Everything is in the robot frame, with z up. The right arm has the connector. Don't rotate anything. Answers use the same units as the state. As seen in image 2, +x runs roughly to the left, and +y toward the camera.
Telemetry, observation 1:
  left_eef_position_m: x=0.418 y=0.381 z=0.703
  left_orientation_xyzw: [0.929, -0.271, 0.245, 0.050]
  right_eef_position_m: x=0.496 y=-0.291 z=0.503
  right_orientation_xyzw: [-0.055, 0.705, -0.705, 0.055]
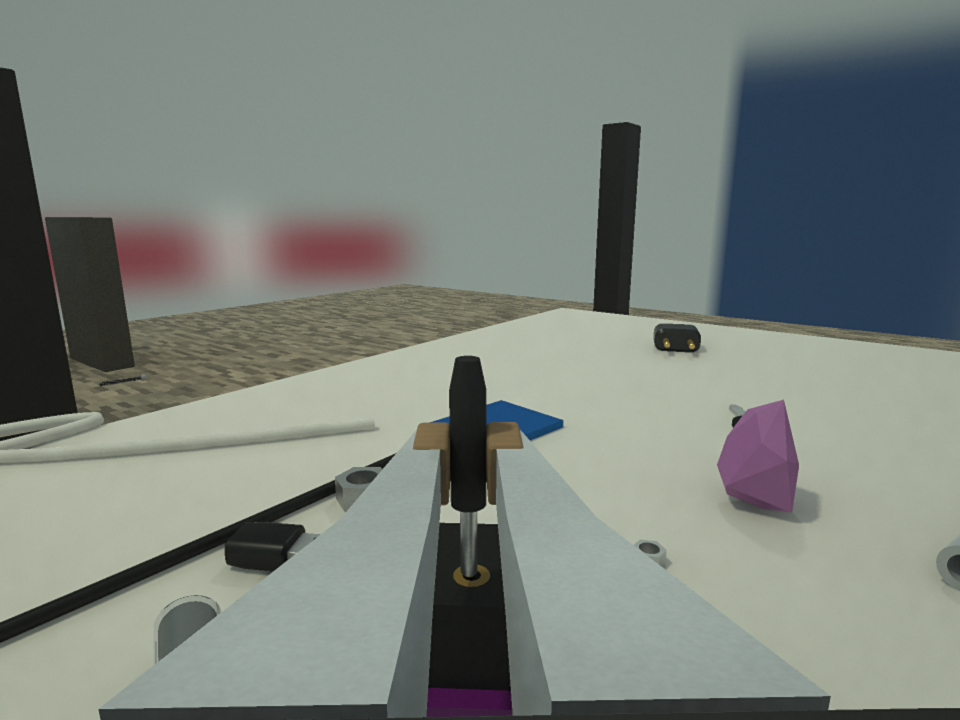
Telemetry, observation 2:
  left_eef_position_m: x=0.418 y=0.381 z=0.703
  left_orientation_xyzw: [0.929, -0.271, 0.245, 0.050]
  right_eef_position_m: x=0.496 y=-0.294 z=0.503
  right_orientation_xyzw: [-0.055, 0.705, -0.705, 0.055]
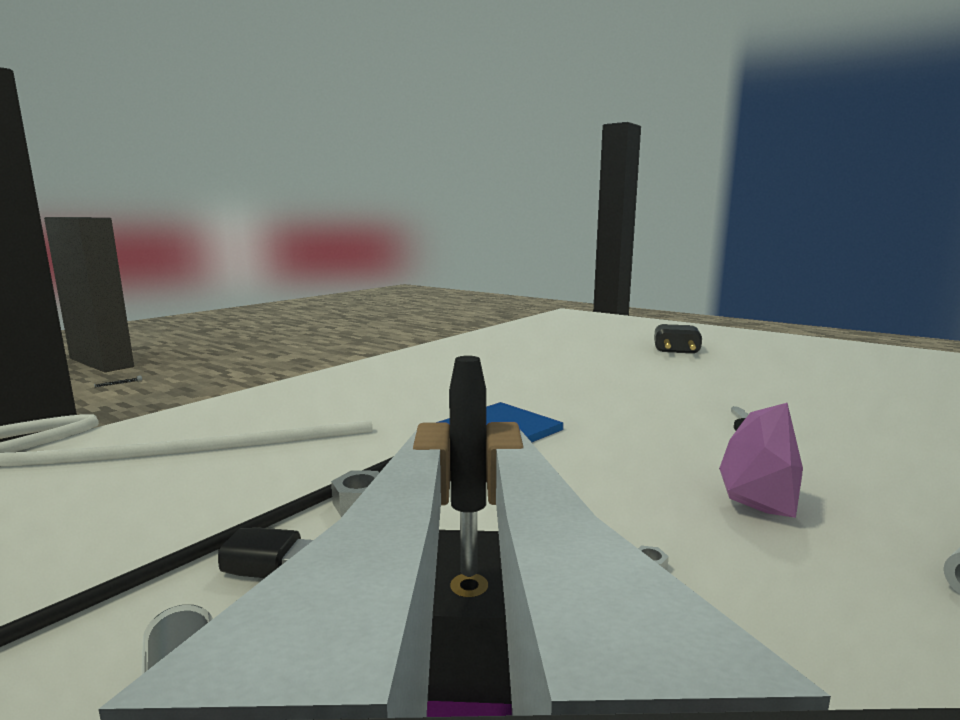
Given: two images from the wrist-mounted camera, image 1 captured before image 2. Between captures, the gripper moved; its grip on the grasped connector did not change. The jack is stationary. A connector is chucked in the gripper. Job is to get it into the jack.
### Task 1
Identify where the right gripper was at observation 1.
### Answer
x=0.496 y=-0.291 z=0.503
